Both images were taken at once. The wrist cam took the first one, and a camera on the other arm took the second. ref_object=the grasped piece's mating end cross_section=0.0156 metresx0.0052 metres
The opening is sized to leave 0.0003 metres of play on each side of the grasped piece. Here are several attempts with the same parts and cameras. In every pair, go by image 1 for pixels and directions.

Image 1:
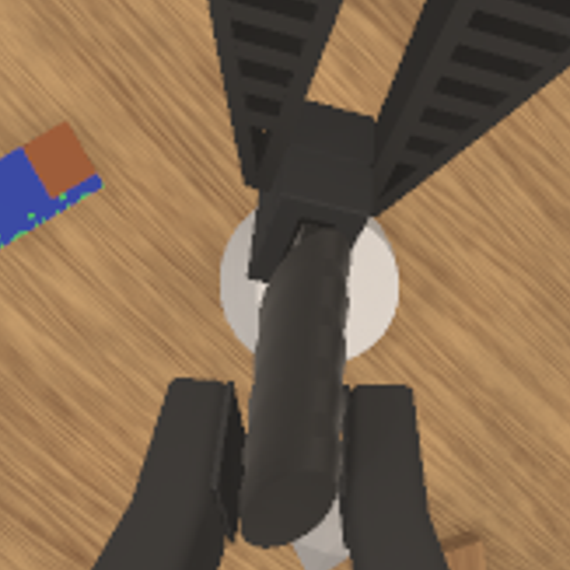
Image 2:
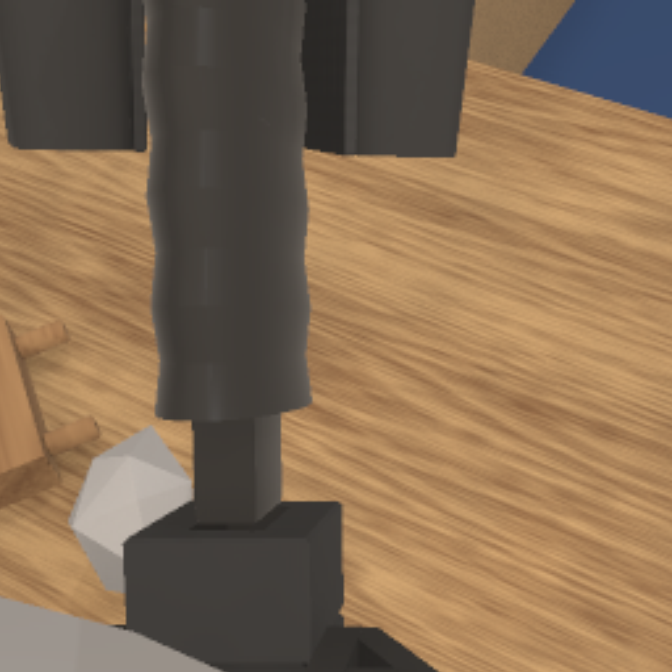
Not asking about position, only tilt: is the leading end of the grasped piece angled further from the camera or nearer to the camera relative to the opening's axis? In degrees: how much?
0°

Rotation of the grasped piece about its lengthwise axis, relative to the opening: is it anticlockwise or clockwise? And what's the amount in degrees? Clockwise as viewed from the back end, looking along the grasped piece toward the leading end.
0°

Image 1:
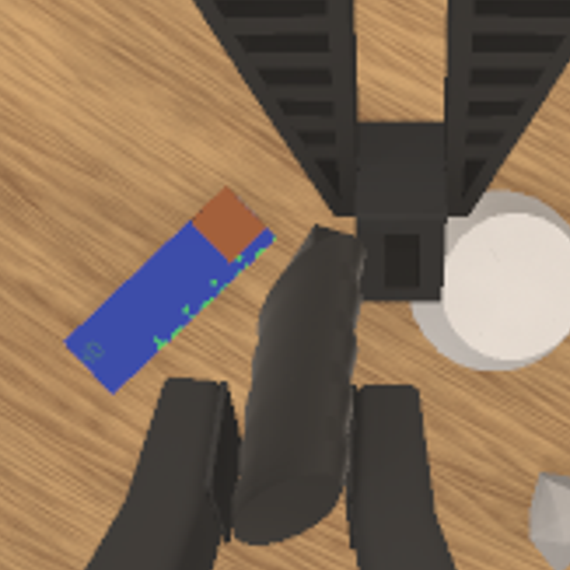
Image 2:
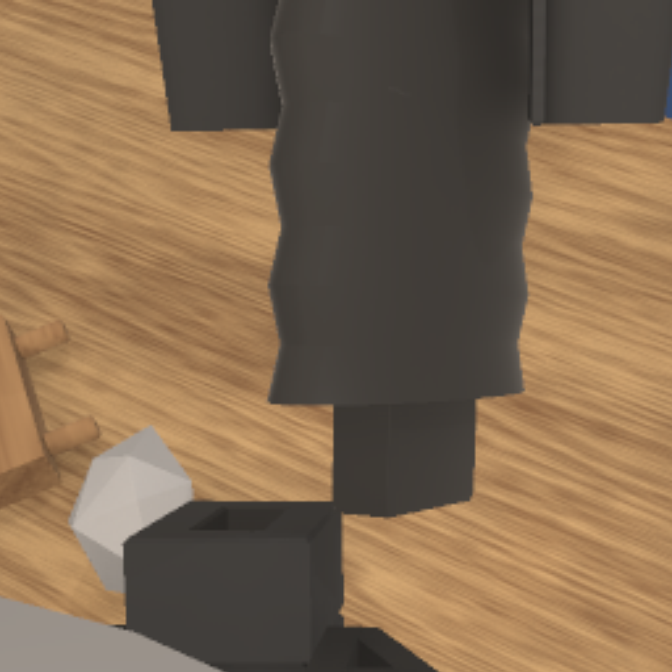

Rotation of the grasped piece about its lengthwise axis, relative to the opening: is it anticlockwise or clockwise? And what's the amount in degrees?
clockwise, 25°
